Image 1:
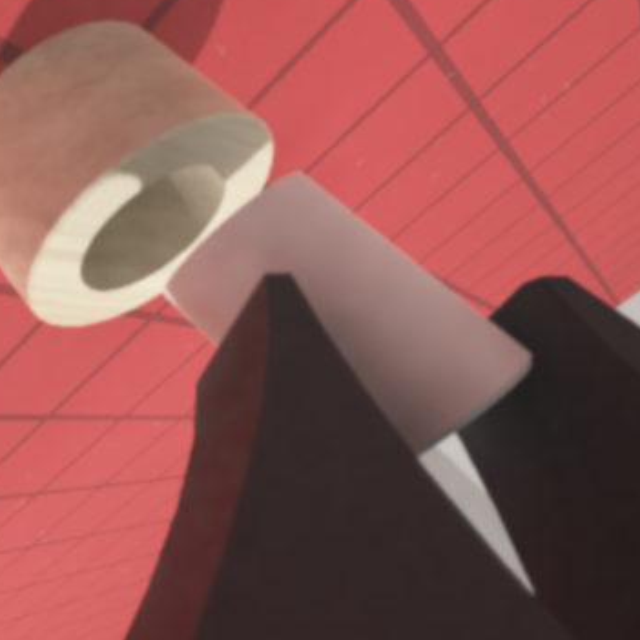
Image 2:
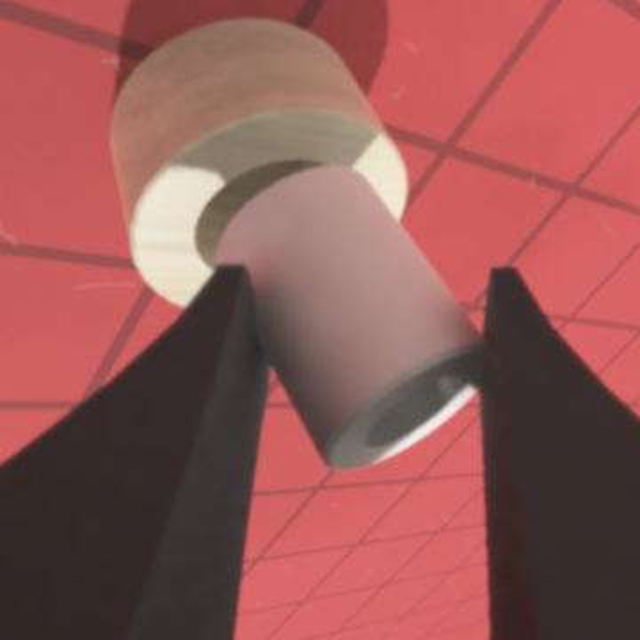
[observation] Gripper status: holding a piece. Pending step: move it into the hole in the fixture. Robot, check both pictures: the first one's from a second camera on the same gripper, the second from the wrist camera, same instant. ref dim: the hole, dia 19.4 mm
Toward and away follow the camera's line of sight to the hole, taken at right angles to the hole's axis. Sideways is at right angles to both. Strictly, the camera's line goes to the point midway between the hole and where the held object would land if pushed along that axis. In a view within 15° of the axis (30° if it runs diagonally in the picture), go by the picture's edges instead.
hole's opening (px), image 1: (153, 232)
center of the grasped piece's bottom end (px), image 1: (232, 237)
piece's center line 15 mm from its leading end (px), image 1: (363, 355)
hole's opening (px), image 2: (279, 224)
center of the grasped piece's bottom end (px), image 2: (298, 229)
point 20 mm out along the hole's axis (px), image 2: (334, 362)
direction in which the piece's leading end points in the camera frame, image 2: [-0.53, -0.68, 0.50]
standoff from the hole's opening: 8.0 mm
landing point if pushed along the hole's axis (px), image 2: (277, 179)
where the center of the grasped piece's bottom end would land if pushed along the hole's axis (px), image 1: (177, 186)
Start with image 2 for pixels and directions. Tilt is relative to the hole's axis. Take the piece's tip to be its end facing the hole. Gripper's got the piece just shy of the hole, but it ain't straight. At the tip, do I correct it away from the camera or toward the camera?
Away
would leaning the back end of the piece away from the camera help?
no
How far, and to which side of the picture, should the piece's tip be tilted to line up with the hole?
8° to the right
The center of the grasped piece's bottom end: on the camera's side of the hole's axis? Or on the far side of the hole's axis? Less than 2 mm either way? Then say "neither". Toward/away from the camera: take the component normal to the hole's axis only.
camera's side
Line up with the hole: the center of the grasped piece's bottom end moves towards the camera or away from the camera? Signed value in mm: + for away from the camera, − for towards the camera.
+6.8
